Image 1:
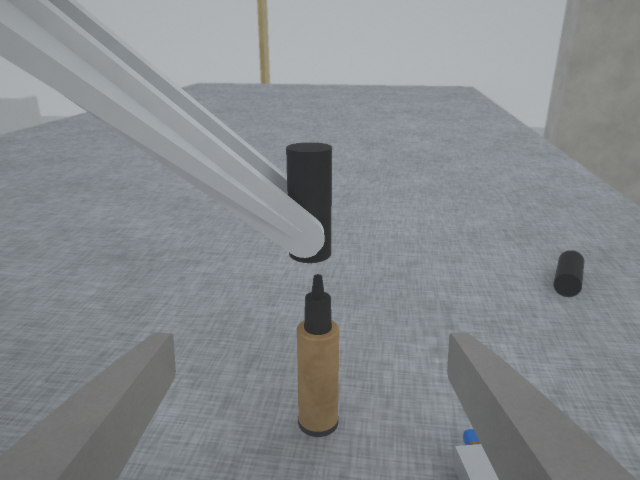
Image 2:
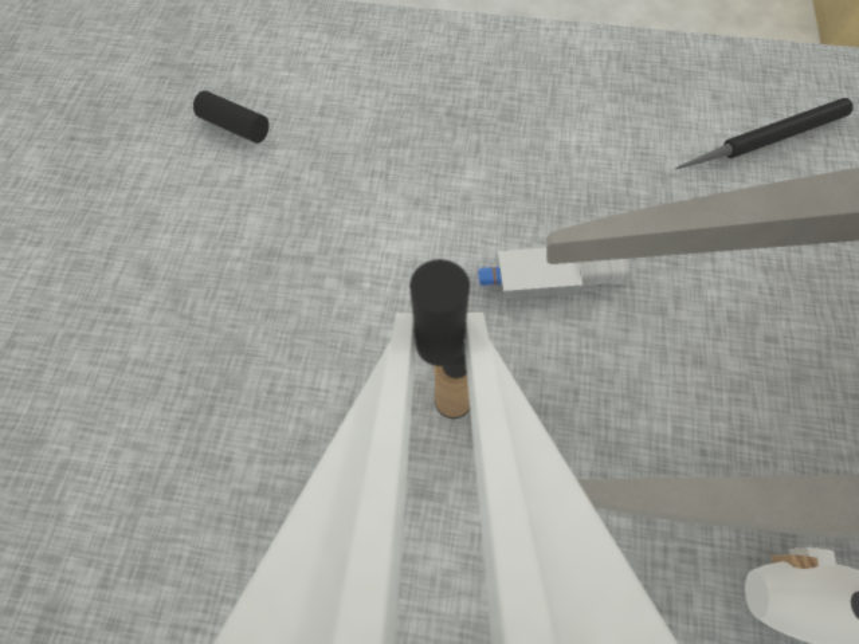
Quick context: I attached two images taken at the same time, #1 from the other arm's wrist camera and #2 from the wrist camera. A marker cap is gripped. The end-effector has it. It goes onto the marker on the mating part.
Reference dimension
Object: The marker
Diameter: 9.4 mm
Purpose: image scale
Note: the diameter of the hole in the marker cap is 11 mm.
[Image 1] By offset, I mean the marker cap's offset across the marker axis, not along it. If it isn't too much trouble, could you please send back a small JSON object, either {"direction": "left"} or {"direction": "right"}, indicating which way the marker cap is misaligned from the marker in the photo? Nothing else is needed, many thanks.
{"direction": "left"}

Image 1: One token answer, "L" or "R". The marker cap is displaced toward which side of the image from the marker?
L

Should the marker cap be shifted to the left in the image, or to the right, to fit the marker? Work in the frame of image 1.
It should be shifted to the right.

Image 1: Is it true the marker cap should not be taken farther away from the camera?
Yes

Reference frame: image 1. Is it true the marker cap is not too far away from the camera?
No
